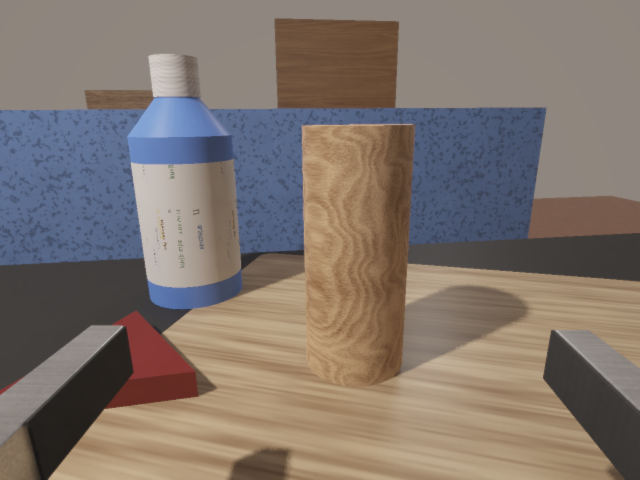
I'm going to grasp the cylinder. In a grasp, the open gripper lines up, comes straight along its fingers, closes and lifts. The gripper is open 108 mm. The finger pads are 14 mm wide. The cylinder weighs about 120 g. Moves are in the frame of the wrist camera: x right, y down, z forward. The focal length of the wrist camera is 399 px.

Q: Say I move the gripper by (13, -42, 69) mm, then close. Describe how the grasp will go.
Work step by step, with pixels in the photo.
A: Open fingertips: (234, 209) and (484, 209)
Their height above the table: 77 mm
Way in: clear.
The fingers overlap it by 18 mm from their tips.
Width at the pads: 45 mm
Once gripped, the pads press on it about 15° from head-on.
Weight: about 120 g
Center of mass: (355, 250)
The pads can hold that.
Answer: It's held firmly, and lifts cleanly.

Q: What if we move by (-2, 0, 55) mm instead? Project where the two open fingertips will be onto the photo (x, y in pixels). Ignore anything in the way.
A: (190, 311) and (461, 314)
